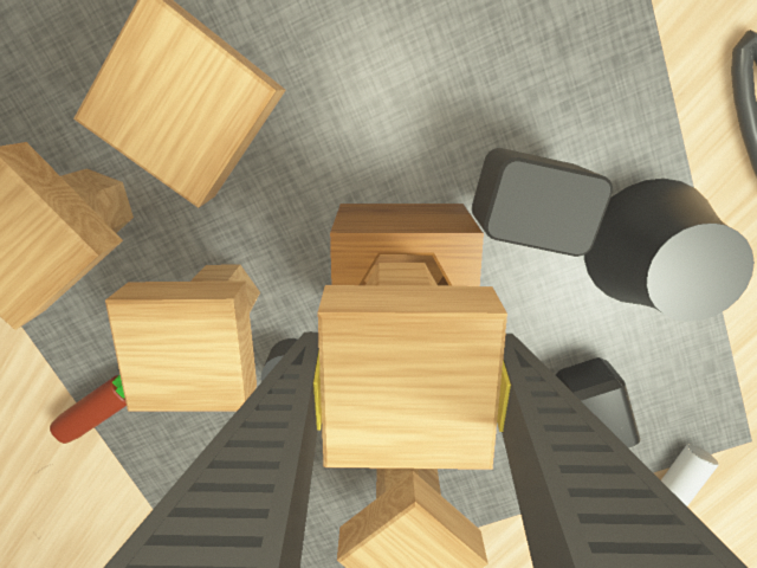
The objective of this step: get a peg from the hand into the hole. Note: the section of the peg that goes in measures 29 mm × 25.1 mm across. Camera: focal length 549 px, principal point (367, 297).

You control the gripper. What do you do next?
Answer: It's lined up and straight, so slide it straight in.
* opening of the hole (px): (405, 297)
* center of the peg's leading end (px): (401, 299)
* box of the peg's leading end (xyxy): [359, 262, 442, 333]
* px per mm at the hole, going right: 3.0
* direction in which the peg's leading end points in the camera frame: [0.03, -0.36, 0.93]
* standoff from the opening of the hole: 3 mm
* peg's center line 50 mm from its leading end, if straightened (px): (407, 373)
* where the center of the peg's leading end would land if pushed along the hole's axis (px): (400, 296)
